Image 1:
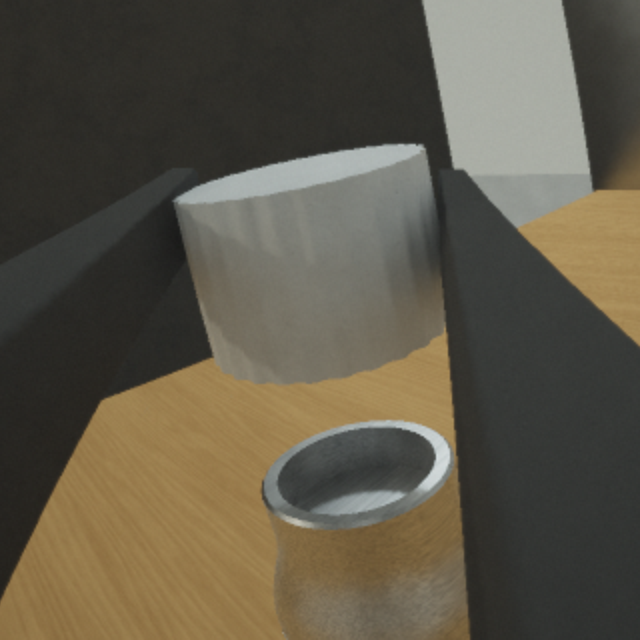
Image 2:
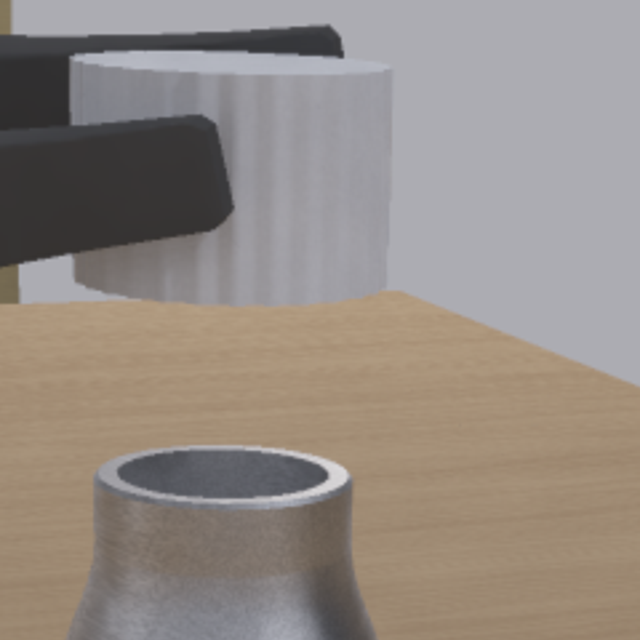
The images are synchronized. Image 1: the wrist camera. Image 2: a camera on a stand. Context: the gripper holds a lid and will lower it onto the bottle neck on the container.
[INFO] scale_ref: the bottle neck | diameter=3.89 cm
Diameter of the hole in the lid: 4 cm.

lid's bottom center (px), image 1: (333, 330)
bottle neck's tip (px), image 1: (355, 466)
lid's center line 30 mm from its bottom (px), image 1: (298, 171)
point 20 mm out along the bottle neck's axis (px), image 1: (333, 378)
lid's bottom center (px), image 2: (231, 280)
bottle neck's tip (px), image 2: (223, 472)
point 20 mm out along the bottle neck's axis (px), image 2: (224, 339)
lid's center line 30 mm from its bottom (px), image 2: (232, 63)
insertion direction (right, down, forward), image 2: [-0.03, 0.93, 0.36]
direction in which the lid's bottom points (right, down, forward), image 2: [-0.03, 0.93, 0.36]
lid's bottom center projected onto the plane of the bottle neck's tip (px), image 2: (230, 476)
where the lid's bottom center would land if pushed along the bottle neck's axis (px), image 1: (365, 460)

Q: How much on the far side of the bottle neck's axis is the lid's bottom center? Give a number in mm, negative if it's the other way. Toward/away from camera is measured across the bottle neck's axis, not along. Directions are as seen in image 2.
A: -2.5

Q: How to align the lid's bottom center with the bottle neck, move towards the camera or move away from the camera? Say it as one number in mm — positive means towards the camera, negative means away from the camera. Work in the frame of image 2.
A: -2.5

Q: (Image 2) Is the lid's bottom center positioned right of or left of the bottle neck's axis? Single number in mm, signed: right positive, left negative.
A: 1.0

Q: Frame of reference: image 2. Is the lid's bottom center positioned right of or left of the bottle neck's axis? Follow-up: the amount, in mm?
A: right, 1.0 mm

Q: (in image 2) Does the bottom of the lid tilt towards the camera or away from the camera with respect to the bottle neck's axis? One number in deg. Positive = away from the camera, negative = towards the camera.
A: 0
